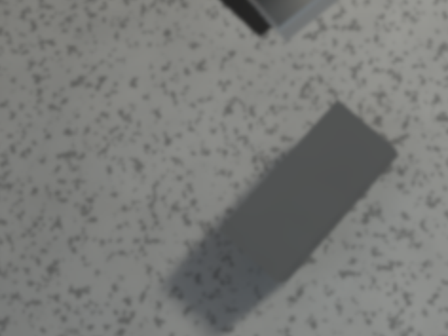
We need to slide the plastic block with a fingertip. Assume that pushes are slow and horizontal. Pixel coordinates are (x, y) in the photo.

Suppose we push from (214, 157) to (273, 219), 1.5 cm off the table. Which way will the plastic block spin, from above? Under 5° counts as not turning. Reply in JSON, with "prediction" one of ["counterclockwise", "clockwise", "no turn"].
{"prediction": "counterclockwise"}
